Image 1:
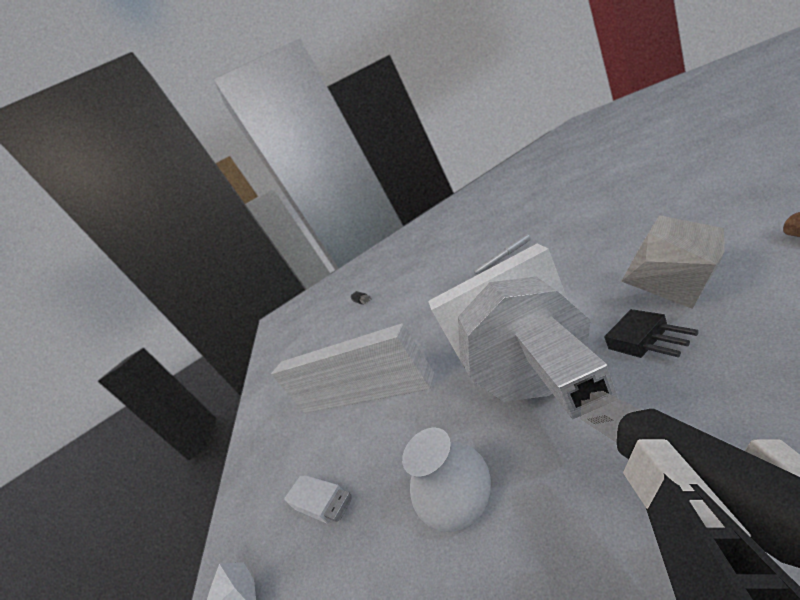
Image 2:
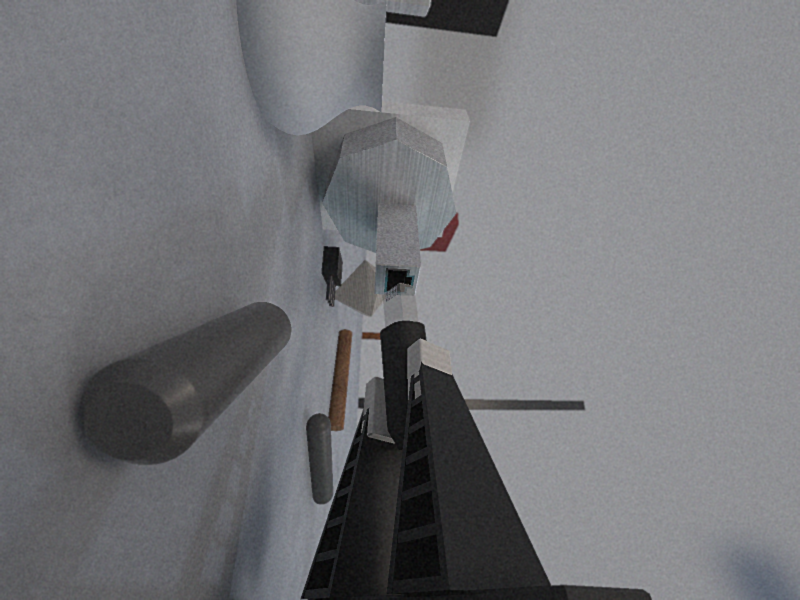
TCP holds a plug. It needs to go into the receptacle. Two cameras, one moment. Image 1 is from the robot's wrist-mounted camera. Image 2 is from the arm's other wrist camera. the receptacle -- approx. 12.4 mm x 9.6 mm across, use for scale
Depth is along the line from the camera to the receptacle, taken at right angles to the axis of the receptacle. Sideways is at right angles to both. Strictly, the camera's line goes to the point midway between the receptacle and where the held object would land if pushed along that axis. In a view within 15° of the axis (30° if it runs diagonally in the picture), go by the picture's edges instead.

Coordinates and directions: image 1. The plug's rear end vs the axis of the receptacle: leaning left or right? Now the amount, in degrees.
16.9° right

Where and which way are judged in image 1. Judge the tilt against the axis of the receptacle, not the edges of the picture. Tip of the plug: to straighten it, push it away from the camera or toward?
Toward

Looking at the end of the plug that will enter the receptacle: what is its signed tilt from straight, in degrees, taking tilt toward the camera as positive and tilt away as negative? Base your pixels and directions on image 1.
-2.1°

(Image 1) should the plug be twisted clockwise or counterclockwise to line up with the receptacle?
counterclockwise

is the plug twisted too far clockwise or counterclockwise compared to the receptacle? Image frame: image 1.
clockwise
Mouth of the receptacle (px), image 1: x=589, y=393
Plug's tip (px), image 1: x=595, y=407
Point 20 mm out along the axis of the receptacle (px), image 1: x=630, y=437
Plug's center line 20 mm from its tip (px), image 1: x=654, y=440
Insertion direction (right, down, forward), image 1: [-0.06, -0.37, 0.93]
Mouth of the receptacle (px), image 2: x=396, y=281
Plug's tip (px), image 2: x=397, y=290
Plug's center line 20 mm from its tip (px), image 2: x=403, y=341
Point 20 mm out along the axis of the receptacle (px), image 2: x=397, y=322
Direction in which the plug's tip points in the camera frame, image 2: [-0.11, -0.92, 0.38]
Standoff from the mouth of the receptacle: 6.2 mm
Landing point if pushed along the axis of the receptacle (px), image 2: x=397, y=278
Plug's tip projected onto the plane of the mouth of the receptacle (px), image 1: x=584, y=395
